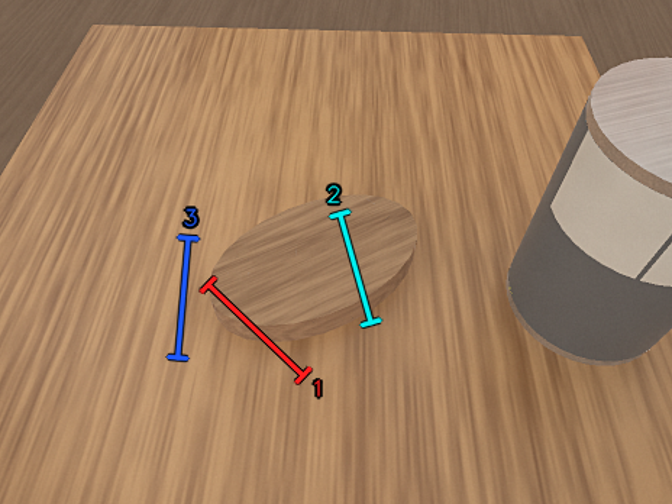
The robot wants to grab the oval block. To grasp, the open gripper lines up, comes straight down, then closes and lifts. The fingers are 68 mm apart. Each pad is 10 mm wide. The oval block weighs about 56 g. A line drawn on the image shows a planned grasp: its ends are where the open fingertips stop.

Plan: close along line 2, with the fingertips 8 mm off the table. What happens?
A finger hits the oval block on the way in.
